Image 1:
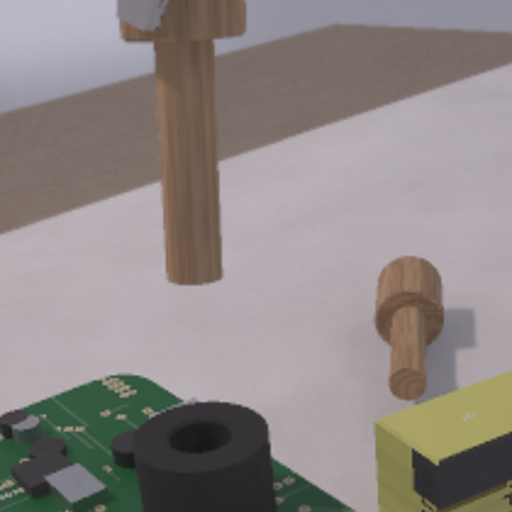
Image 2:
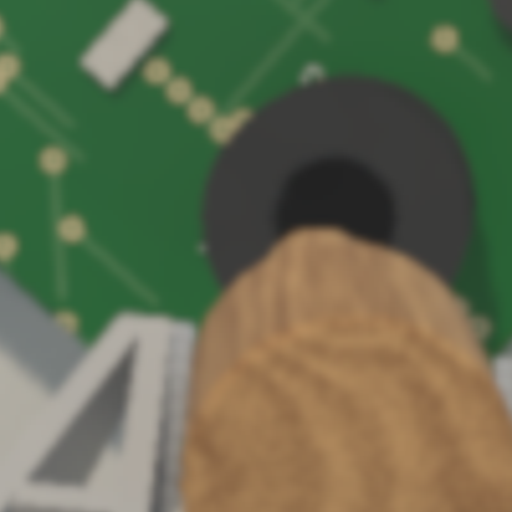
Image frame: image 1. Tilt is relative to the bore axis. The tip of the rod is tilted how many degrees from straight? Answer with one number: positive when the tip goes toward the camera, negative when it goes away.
+6.0°
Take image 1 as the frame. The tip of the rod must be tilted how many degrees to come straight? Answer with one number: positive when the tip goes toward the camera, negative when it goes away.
-6.0°
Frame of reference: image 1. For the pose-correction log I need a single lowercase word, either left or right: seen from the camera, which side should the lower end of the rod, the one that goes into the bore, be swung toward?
right
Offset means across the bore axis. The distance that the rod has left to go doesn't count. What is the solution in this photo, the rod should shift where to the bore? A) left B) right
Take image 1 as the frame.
A
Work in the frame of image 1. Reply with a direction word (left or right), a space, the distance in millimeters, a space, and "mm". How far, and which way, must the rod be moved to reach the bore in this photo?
left 2.1 mm
